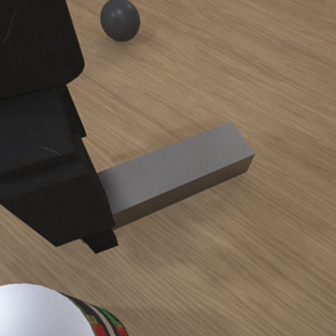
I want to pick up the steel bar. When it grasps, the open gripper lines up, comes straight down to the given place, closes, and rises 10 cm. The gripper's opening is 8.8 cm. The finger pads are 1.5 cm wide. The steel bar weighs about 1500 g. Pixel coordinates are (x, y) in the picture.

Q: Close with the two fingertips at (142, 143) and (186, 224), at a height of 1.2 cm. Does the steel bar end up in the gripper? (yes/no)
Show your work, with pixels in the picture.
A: Way in: clear.
The fingers overlap it by 1.9 cm from their tips.
Width at the pads: 3.8 cm
Once gripped, the pads press on it head-on.
Weight: about 1500 g
Center of mass: (161, 178), 0.1 cm horizontally from the middle of where it's gripped
The pads can hold that.
Answer: yes
